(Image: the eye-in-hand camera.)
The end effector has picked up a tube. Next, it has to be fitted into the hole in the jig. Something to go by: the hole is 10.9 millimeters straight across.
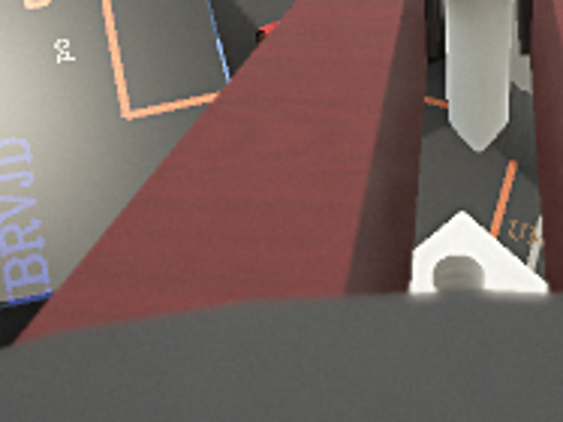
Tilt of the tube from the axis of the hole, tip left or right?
Right
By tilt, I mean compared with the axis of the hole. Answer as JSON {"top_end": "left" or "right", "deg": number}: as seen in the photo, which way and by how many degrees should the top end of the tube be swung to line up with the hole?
{"top_end": "right", "deg": 4.8}
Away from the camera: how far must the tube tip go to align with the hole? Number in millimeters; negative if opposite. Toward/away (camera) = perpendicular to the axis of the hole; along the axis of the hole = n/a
0
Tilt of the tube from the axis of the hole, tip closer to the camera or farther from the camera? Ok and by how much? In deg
Closer, 1.2 degrees
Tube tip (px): (478, 145)
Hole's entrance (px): (458, 278)
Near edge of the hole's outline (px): (455, 302)
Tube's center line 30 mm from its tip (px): (478, 24)
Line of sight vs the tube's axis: 35.4 degrees
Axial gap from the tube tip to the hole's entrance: 48 mm
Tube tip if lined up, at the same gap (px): (478, 146)
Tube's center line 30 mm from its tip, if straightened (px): (495, 29)
